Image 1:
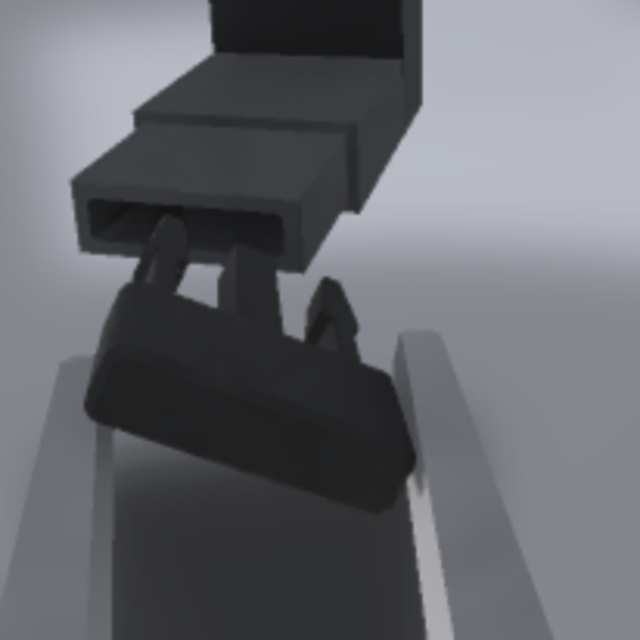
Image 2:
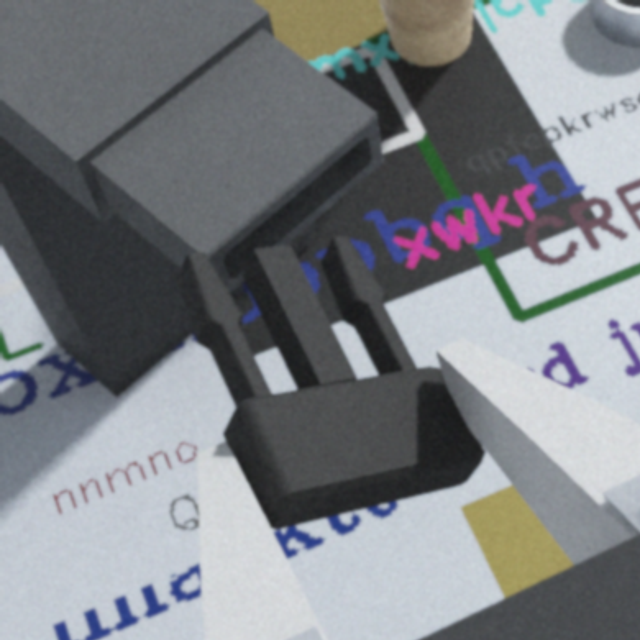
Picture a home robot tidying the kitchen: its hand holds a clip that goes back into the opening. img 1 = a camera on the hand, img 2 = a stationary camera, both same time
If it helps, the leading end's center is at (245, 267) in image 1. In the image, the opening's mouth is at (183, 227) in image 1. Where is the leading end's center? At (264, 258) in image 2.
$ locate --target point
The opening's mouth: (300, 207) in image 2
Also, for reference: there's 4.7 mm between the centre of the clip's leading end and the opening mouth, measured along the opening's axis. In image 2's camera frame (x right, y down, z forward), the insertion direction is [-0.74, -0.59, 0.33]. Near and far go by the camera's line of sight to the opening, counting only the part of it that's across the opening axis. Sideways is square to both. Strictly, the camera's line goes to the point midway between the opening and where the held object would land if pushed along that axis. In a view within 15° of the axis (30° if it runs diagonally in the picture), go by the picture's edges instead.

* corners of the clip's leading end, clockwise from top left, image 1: (164, 213), (342, 282), (323, 319), (146, 252)
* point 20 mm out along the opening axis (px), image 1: (122, 293)
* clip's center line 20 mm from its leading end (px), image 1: (249, 334)
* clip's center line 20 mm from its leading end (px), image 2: (318, 365)
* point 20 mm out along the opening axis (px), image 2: (391, 280)
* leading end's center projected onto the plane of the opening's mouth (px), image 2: (243, 240)
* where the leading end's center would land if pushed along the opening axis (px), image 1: (256, 252)

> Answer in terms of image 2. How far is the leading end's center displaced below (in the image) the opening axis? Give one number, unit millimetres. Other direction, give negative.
9.3

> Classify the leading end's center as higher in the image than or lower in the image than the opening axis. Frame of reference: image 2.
lower

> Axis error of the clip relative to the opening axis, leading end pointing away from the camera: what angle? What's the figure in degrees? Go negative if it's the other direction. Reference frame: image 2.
4

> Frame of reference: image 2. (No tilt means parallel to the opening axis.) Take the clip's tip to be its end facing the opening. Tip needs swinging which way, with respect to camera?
Toward the camera.

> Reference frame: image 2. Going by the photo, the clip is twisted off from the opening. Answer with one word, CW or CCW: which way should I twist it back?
CCW

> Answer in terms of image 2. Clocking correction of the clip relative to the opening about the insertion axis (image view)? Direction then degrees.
CCW 27 deg

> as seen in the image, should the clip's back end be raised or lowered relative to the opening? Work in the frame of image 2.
it should be raised.

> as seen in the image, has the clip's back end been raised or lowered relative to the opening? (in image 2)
it's been lowered.

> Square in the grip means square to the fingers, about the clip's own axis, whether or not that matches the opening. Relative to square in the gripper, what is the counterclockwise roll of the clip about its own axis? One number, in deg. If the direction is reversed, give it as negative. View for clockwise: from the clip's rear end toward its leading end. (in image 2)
-27

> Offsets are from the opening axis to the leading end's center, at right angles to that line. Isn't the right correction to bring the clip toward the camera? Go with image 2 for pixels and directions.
No

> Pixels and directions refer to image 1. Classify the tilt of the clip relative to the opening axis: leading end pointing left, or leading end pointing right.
left

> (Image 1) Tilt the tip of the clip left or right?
Right
